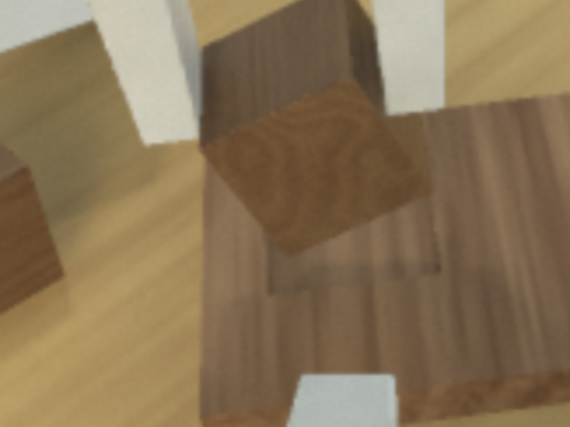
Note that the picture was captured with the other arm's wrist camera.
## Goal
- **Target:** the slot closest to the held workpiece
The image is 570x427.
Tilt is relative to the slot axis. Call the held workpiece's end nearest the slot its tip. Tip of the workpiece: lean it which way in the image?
Left

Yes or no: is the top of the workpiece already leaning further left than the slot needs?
yes

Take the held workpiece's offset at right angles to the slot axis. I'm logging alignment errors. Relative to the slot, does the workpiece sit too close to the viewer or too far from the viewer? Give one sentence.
It sits too close to the viewer.

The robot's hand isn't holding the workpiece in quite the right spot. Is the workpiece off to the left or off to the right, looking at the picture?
It's off to the right.

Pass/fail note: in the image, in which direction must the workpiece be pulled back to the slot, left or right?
Left
